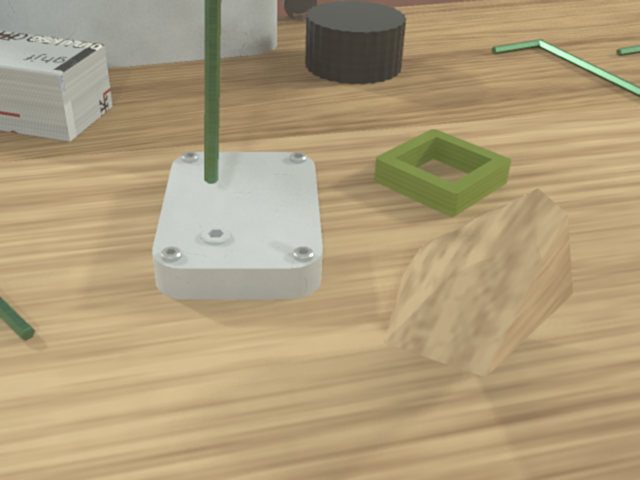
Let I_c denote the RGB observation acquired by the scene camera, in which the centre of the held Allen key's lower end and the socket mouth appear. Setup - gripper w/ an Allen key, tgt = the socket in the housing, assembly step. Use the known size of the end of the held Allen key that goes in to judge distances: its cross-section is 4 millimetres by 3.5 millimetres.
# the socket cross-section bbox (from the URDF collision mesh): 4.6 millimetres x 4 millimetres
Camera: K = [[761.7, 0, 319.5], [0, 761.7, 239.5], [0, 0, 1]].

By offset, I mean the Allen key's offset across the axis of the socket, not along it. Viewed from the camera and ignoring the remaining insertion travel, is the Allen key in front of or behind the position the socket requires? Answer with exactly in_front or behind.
behind
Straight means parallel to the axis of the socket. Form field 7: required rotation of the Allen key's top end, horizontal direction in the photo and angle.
Left, 3.2°
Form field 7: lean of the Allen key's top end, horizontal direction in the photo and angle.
Right, 3.2°
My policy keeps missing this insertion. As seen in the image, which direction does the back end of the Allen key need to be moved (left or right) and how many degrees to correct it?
Left, 3.2 degrees
